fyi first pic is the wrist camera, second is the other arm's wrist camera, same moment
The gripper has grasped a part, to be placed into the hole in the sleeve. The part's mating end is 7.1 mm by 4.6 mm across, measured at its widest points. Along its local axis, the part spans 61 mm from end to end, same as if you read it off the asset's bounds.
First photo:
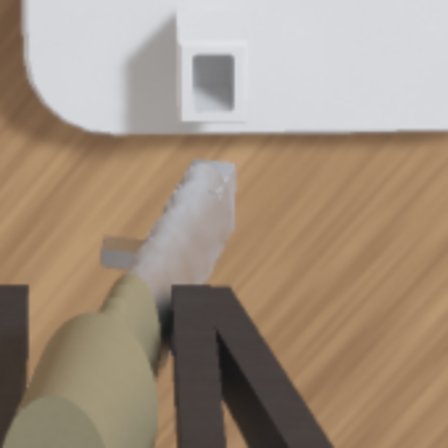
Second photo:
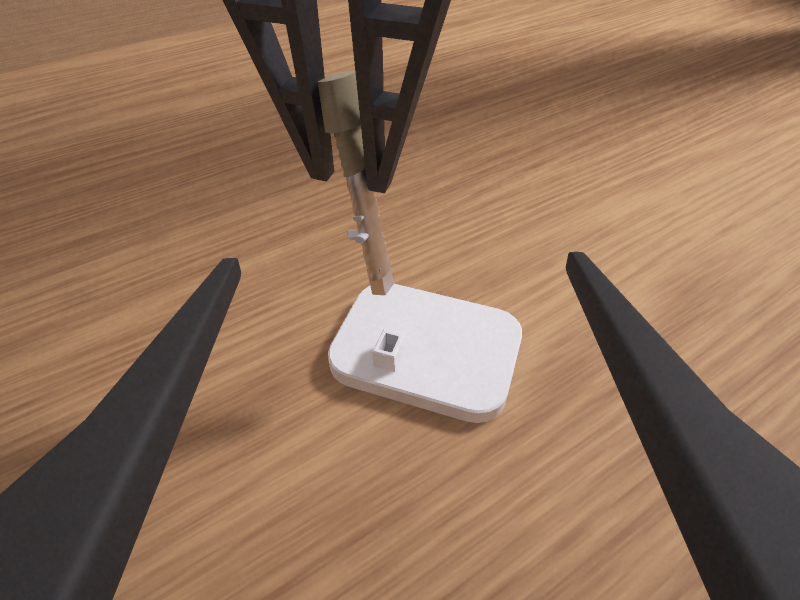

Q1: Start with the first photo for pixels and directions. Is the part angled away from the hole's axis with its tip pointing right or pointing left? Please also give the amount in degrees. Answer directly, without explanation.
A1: 13° right

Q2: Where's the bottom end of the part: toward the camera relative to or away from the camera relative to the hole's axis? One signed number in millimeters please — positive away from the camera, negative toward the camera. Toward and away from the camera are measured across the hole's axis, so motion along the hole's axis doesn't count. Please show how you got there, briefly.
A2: The first photo: tip at [213, 193], hole at [213, 83]
The second photo: tip at [383, 289], hole at [388, 342]
Let g be the gap along the axis, d the offset away from the first photo's camera, and s the offset to the right in the first photo
s ≈ -1.2 mm
In the first photo it looks 11.0 mm out along the axis: 0.47 g + 0.88 d + 0.01 s = 11.0
In the second photo it looks 16.2 mm out along the axis: 0.63 g - 0.75 d - 0.22 s = 16.2
Solving: g = 24.6 mm, d = -0.6 mm
So: -0.6

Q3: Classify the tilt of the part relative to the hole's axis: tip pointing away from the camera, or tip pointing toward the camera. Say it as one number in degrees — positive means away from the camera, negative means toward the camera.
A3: +13
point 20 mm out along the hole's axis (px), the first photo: [223, 175]
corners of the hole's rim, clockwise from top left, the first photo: [191, 54], [234, 54], [234, 112], [191, 112]
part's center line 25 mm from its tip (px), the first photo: [161, 287]
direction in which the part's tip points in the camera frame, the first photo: [0.24, -0.11, 0.96]
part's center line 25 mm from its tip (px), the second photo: [366, 212]
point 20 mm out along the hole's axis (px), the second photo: [387, 301]
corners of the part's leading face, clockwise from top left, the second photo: [381, 283], [394, 283], [385, 295], [371, 295]
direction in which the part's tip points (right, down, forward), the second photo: [0.17, 0.84, 0.51]
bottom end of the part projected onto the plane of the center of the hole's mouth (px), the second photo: [385, 340]
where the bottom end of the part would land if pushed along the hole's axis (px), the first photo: [201, 79]

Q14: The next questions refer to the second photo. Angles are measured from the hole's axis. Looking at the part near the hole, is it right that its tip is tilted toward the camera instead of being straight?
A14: Yes

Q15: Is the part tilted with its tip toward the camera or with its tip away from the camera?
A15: It's tilted 16° with its tip toward the camera.
